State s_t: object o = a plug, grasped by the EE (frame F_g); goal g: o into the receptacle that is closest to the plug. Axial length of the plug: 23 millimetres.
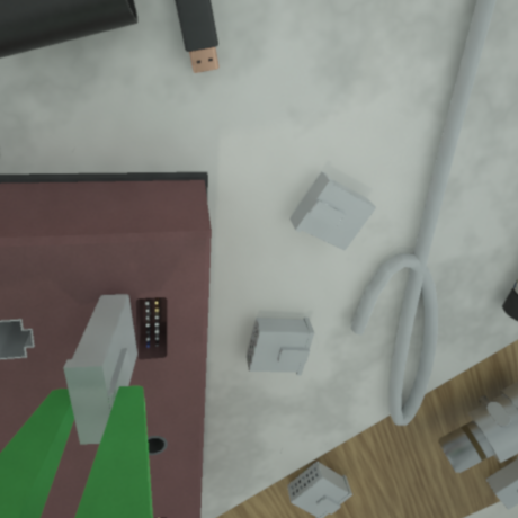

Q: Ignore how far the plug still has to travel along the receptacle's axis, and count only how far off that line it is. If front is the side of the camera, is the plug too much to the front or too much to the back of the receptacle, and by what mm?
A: Too much to the front, 2.3 mm.

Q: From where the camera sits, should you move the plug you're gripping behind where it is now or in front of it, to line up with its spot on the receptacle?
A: Behind

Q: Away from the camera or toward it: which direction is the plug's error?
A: Toward the camera.

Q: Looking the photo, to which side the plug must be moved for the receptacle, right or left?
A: Right

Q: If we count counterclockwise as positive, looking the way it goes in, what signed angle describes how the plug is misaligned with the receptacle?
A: 5°

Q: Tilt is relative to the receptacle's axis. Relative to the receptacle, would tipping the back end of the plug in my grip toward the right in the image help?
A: Yes

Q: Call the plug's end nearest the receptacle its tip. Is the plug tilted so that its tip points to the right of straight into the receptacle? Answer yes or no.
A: yes

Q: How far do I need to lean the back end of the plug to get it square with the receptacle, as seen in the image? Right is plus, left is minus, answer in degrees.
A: 8°
